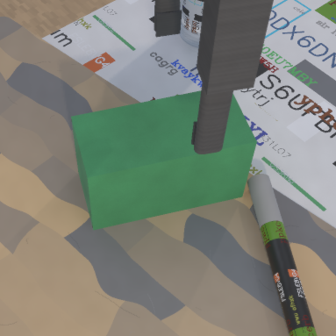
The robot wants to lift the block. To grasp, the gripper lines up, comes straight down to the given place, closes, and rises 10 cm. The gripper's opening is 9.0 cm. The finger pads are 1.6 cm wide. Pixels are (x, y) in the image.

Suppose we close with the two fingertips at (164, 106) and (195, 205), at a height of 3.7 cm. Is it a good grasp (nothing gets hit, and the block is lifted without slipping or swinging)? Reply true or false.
true
